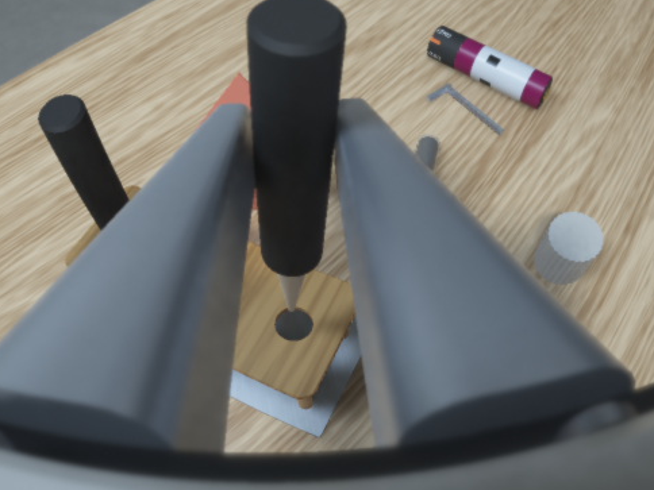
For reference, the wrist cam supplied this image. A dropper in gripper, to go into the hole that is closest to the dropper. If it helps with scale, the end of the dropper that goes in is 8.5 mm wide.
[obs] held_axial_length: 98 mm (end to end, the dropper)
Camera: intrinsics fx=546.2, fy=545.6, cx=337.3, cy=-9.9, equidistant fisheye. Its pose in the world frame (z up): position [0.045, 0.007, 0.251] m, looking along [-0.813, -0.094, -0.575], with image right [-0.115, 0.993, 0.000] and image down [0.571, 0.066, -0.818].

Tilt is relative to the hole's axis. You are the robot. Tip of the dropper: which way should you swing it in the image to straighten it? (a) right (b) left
a

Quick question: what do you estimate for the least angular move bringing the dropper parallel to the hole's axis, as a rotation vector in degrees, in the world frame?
[4, 1, 0]

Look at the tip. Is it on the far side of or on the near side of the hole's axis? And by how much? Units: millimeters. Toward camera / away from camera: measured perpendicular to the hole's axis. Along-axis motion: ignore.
1.8 mm to the near side

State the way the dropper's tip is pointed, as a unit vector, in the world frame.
[0.01, -0.07, -1.00]

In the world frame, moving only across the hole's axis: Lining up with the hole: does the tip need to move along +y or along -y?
-y
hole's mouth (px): [293, 323]
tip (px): [291, 308]
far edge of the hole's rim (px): [290, 307]
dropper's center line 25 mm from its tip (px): [291, 269]
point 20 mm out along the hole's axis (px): [288, 298]
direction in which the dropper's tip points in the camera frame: [-0.07, 0.82, 0.57]
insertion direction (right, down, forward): [0.00, 0.82, 0.57]
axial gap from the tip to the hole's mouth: 17.1 mm
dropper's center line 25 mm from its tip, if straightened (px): [283, 269]
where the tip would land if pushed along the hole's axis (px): [295, 329]
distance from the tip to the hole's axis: 1.8 mm
